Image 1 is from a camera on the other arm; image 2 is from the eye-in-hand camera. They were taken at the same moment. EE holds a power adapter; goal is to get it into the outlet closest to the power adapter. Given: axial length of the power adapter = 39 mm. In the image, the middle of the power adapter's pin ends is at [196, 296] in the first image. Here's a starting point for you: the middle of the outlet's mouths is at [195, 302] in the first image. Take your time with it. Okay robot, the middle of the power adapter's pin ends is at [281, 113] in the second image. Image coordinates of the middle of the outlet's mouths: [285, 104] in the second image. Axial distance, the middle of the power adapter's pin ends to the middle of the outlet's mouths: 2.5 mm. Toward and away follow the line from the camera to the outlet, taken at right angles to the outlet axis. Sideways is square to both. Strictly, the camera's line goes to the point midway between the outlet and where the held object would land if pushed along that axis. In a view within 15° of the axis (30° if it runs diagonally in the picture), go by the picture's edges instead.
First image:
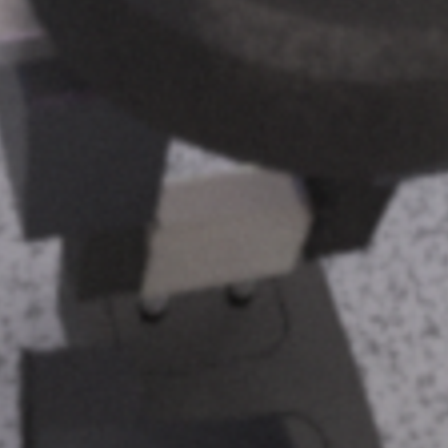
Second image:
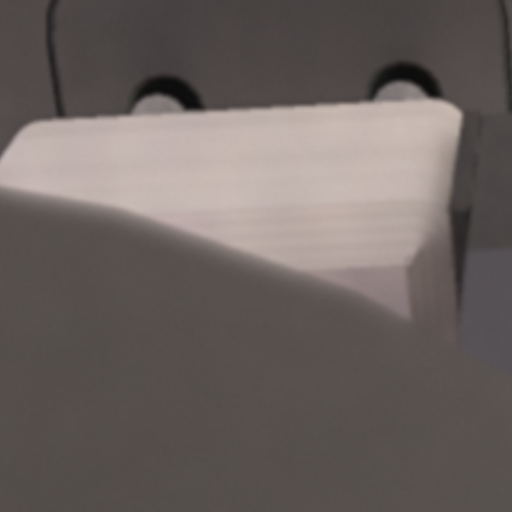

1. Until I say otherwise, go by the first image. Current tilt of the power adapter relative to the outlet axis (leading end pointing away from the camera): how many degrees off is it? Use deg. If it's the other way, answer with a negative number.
0

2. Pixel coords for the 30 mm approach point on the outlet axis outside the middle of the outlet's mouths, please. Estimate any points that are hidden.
[216, 228]

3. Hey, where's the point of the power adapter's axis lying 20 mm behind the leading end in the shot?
[210, 247]

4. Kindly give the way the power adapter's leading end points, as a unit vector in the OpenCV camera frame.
[-0.05, 0.42, 0.91]

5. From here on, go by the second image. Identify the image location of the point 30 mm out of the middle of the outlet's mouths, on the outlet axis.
[227, 260]

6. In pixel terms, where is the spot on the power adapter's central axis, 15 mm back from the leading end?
[254, 186]

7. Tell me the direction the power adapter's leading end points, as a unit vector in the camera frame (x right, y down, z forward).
[-0.03, -0.35, 0.94]

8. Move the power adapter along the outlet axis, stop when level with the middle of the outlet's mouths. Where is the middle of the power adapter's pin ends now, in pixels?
[285, 102]

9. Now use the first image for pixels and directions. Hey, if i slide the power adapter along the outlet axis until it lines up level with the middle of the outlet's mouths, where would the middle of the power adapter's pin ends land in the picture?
[195, 302]
